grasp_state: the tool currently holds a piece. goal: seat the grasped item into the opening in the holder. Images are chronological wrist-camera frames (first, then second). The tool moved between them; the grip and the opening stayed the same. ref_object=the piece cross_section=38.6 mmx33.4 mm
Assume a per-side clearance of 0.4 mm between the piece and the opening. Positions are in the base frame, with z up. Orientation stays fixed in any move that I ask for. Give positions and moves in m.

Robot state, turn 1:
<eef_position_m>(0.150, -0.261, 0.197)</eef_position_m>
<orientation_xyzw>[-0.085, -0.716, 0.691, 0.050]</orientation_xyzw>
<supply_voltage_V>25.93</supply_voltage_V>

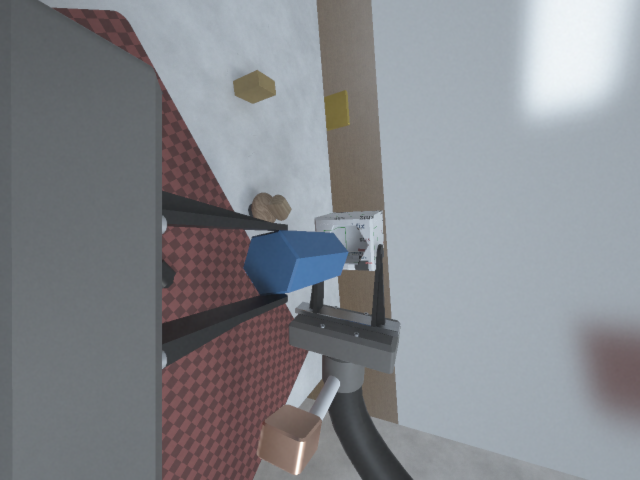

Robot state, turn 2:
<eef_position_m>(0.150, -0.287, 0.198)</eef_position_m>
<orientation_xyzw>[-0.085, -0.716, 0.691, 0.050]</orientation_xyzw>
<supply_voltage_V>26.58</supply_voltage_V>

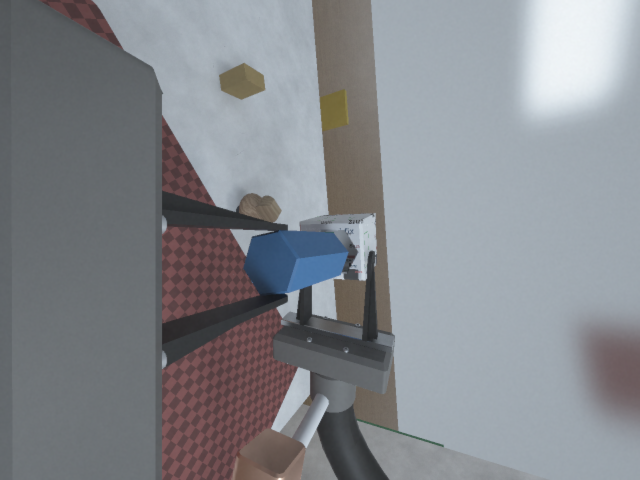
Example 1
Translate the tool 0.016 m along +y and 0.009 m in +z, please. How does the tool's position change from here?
(0.000, 0.016, 0.009)
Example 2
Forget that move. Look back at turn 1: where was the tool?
(0.150, -0.261, 0.197)
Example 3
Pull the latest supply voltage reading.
26.58 V
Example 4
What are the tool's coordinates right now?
(0.150, -0.287, 0.198)
